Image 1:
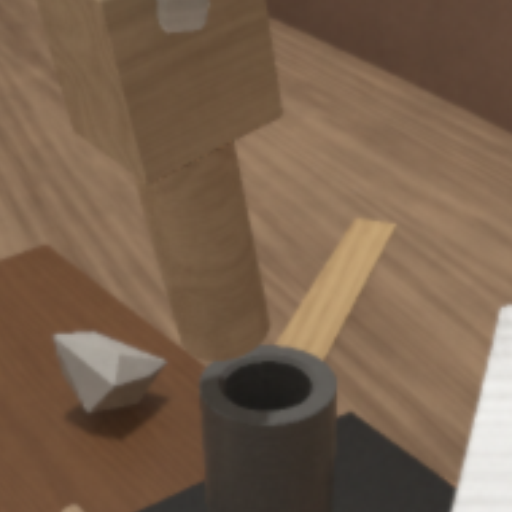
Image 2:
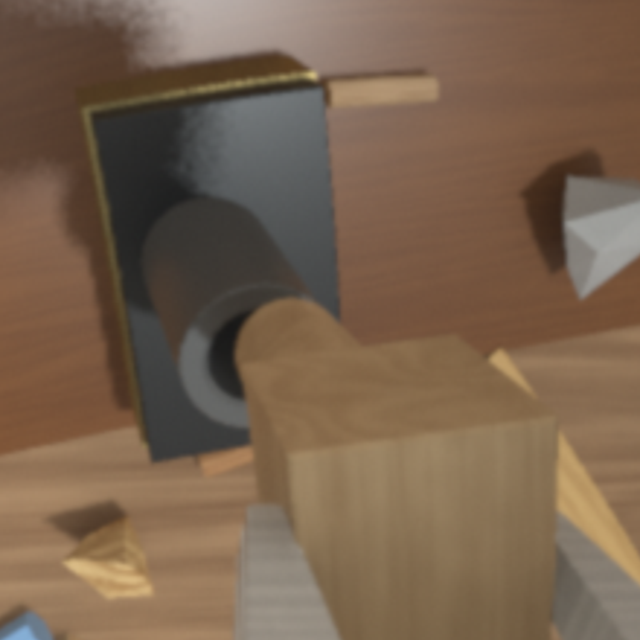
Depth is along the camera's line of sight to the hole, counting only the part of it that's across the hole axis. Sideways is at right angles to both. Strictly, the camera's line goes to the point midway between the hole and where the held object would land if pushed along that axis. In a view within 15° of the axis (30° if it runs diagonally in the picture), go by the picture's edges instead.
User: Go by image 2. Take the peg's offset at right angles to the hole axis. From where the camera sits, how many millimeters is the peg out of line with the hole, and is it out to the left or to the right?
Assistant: 5.9 mm, to the right
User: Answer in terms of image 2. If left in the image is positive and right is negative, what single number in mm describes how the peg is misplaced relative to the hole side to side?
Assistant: -5.9 mm
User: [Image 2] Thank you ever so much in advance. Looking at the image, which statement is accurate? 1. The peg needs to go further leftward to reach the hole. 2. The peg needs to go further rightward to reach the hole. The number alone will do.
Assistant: 1
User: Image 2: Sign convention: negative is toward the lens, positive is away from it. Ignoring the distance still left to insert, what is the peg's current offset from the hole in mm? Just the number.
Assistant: -7.8
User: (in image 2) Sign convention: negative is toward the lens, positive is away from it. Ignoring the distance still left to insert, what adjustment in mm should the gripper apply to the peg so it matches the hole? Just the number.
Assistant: 7.8
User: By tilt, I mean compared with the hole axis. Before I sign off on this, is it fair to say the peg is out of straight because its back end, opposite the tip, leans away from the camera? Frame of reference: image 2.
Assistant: No
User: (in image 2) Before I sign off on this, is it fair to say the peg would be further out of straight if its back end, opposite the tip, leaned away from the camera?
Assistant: No
